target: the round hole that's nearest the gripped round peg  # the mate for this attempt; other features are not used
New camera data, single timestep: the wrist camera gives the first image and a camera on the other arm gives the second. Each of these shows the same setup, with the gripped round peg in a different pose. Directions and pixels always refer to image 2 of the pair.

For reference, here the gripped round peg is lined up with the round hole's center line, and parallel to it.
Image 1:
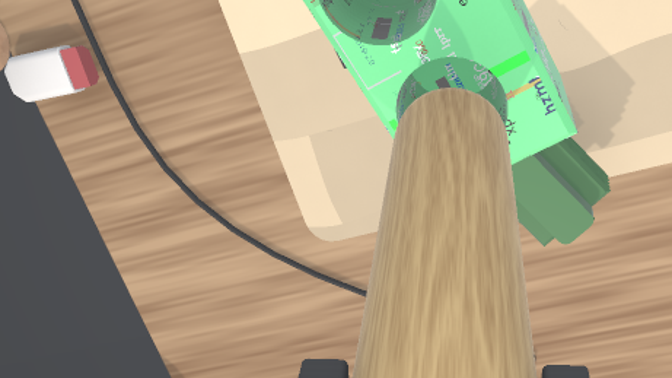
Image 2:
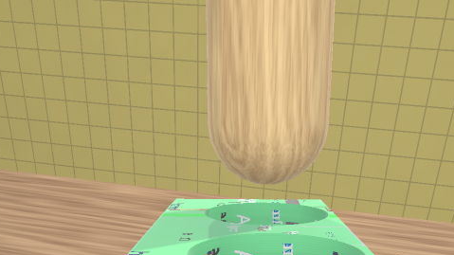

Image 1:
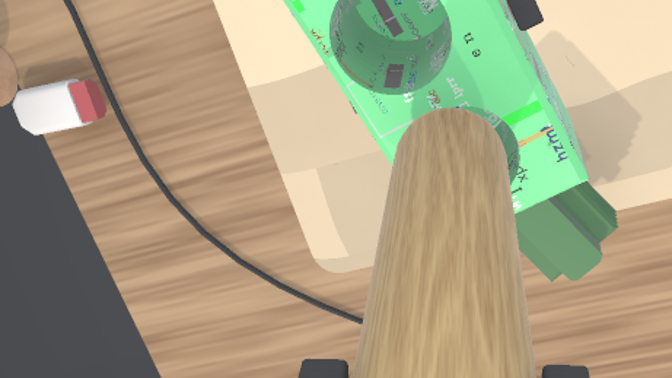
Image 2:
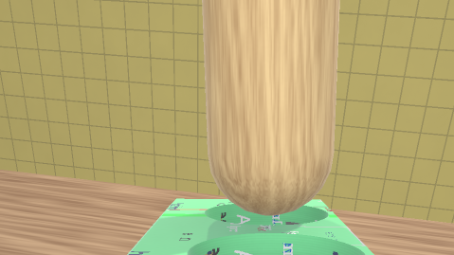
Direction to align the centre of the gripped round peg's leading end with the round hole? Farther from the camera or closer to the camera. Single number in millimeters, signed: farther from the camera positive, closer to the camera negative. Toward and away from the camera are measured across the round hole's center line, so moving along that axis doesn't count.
6.6

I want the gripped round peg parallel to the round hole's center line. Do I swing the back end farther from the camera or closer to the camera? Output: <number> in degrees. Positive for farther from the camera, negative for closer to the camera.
2

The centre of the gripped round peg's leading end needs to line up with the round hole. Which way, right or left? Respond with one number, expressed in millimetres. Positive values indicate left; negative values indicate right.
1.1

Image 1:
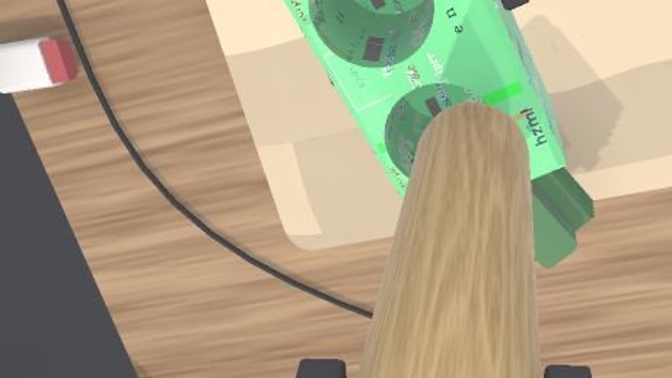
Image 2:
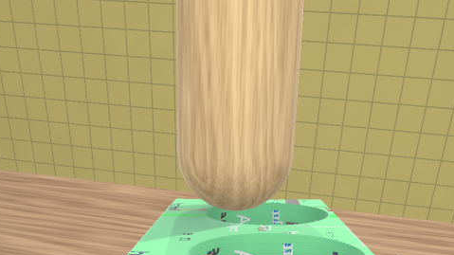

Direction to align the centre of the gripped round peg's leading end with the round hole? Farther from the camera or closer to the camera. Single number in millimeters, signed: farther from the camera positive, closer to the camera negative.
-4.1

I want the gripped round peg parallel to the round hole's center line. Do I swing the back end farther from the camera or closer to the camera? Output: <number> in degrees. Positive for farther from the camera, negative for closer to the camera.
4

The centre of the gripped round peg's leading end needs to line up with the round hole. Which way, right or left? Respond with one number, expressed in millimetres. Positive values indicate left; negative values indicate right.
-9.1

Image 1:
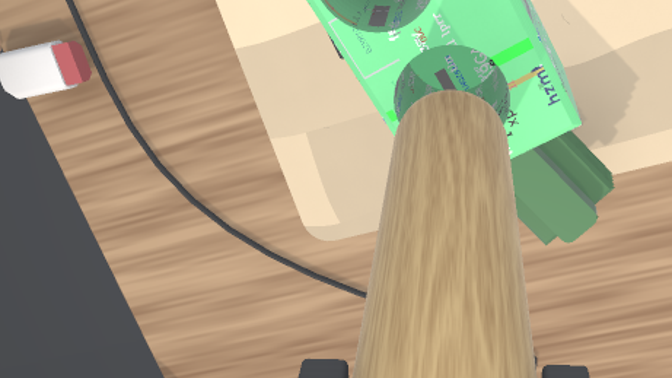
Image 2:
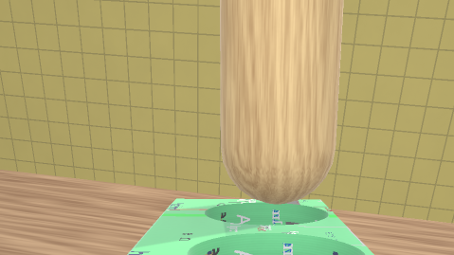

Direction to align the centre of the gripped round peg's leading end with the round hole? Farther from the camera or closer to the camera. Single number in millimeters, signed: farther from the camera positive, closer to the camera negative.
-5.7

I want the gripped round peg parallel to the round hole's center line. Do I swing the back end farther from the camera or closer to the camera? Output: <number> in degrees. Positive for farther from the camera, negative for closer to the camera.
0

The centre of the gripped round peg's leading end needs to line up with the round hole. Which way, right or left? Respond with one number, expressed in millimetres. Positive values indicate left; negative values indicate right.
2.8

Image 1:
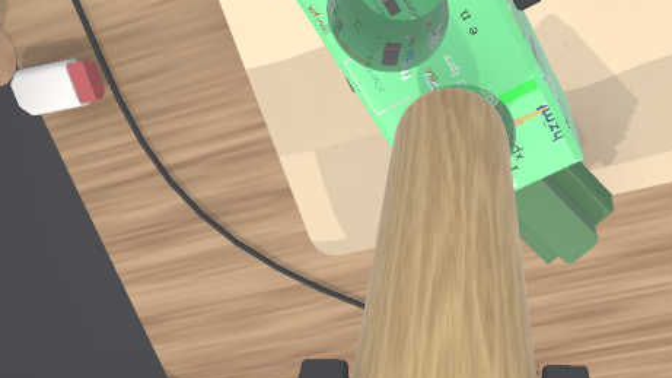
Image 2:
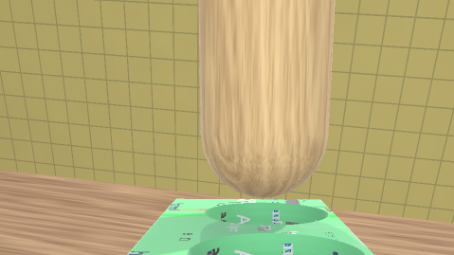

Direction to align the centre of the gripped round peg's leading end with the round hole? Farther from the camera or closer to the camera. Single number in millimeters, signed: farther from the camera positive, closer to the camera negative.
7.6

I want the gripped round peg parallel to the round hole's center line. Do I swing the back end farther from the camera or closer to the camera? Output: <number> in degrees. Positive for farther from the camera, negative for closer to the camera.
0

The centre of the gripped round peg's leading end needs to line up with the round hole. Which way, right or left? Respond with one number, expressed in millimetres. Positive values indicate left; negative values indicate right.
-0.9

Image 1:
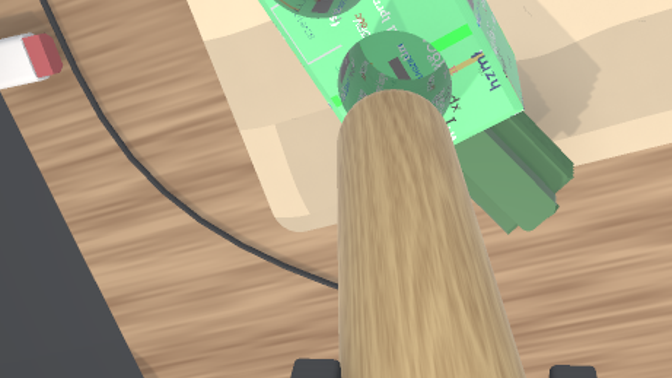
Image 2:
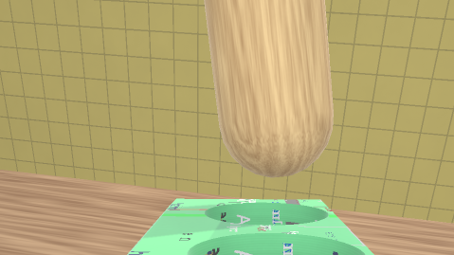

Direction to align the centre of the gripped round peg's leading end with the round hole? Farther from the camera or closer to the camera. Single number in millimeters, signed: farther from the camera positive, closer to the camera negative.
-6.7

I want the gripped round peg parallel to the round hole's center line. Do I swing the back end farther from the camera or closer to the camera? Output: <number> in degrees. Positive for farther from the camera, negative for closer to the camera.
-4

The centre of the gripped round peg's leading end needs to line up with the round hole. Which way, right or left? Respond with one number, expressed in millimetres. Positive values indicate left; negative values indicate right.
4.0
